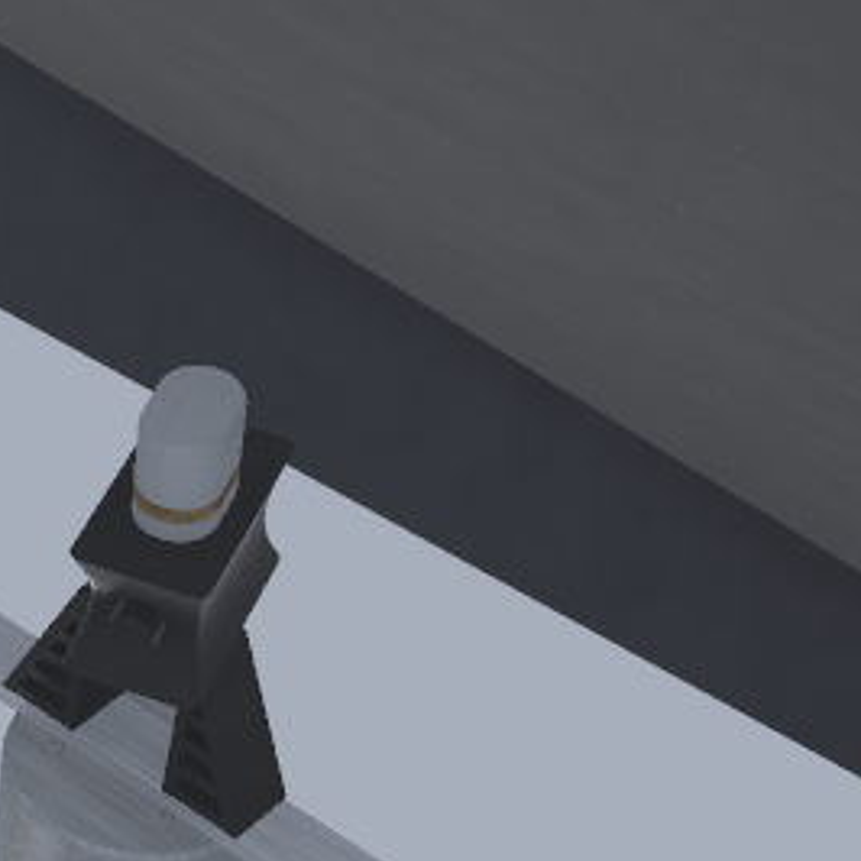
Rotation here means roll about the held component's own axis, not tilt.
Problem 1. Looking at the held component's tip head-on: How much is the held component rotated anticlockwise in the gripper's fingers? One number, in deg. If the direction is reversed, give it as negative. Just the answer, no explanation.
18
